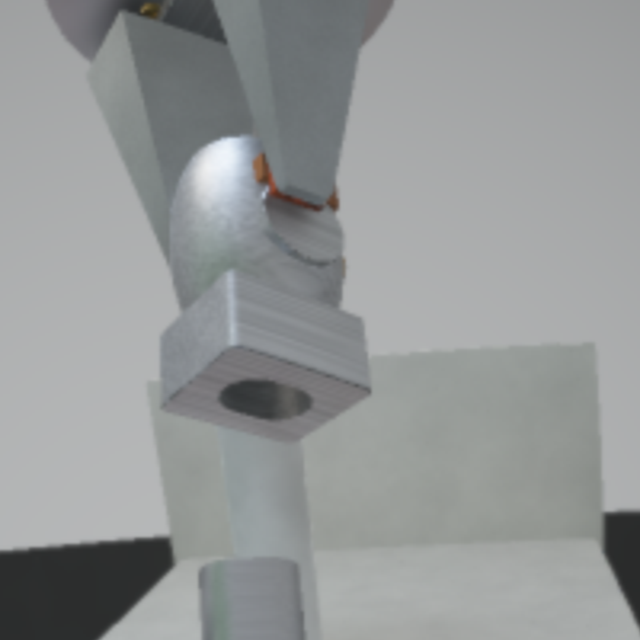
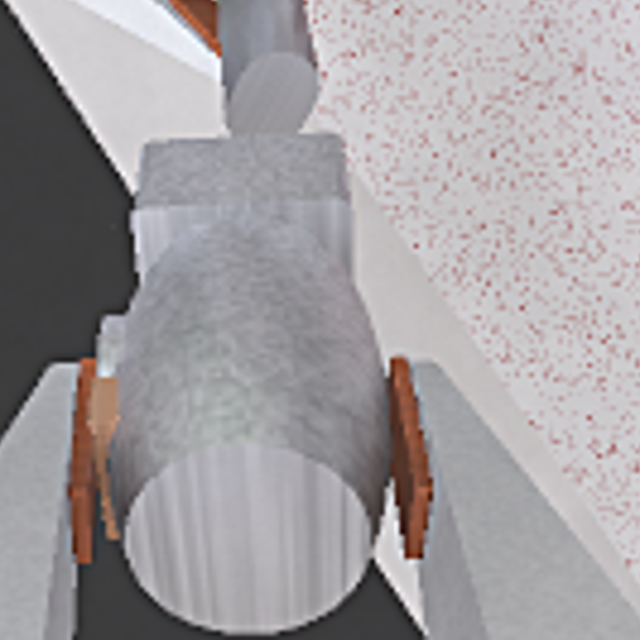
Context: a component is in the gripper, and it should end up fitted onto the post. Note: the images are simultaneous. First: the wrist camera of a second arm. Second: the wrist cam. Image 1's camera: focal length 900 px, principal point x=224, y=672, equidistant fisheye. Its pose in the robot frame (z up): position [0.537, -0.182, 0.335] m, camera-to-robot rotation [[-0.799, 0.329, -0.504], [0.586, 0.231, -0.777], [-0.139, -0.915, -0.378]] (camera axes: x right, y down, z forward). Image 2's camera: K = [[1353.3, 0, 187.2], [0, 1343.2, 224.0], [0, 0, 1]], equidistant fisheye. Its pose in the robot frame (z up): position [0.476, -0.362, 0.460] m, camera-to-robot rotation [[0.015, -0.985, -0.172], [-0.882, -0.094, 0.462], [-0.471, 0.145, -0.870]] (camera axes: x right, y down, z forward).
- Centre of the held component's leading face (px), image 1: x=265, y=400
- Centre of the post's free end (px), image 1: x=249, y=570
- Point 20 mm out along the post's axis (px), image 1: x=241, y=452
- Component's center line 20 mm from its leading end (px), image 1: x=259, y=299
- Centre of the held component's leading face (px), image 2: x=248, y=235
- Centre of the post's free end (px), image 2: x=272, y=101
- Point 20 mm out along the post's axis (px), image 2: x=281, y=179
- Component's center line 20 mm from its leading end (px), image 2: x=248, y=342
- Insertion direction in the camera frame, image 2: [0.00, -0.55, 0.84]
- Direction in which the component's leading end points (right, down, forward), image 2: [0.04, -0.55, 0.83]
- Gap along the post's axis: 28.0 mm
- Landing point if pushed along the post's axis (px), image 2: x=239, y=119
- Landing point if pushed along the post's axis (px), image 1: x=279, y=563
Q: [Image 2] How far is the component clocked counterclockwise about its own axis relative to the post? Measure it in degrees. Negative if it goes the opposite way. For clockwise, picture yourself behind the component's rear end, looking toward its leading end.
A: +29
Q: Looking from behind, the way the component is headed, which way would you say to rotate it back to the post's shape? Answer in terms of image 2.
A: Clockwise.
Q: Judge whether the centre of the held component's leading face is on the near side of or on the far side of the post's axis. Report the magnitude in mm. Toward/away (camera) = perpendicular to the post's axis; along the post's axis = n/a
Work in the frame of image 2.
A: Far side, 2.3 mm
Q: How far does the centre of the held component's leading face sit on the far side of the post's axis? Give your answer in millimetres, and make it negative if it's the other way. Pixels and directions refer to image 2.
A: +2.3
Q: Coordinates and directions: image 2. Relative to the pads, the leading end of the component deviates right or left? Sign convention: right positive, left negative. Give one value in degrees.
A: +2
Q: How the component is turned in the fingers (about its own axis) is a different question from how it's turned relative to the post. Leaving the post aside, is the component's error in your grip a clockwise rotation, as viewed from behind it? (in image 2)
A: No
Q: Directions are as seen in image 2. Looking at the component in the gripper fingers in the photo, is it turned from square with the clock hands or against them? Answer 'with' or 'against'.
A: against
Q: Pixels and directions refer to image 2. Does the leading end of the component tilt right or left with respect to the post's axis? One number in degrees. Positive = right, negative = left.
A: +2
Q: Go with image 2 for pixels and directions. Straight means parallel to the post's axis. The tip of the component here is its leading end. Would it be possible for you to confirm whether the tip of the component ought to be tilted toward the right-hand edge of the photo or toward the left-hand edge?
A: It ought to be tilted toward the left-hand edge.
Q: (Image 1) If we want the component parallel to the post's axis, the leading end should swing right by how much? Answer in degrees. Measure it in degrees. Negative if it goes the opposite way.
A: +1
